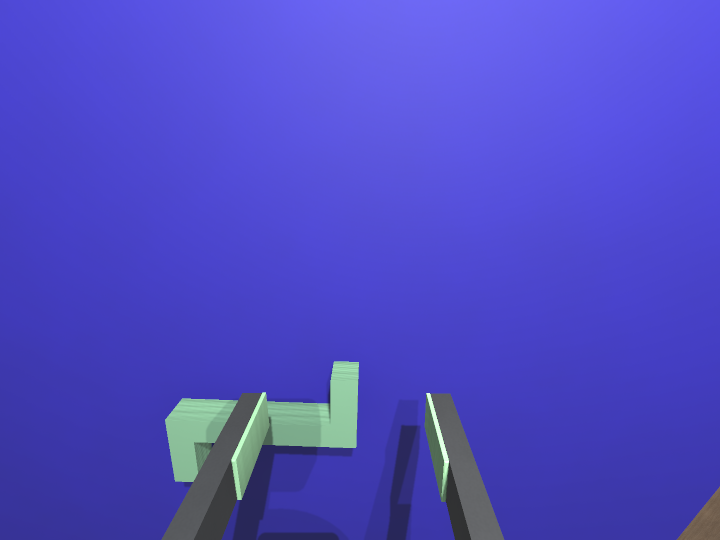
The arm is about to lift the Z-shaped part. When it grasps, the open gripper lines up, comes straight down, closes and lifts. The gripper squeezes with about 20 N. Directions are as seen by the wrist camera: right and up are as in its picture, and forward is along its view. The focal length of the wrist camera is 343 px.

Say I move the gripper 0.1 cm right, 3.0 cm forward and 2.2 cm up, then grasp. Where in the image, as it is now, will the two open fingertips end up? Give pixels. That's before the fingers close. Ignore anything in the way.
[284, 346] and [416, 346]

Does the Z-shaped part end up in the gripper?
No.
